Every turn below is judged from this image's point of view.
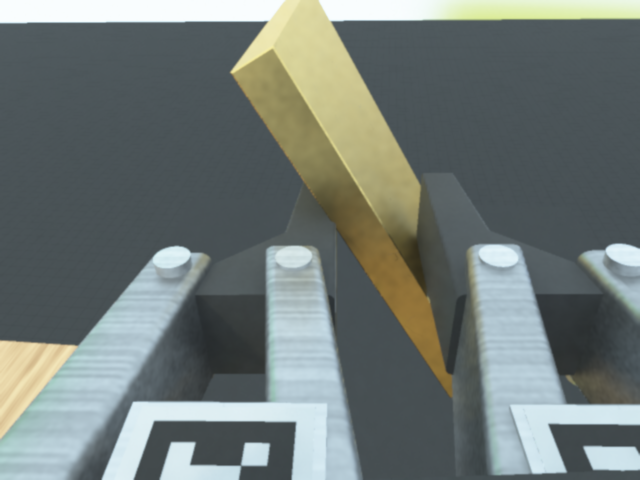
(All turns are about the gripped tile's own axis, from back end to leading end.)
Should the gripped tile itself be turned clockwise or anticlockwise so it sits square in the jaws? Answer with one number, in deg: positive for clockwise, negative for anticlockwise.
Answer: +29

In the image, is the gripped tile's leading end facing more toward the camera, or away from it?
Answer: away
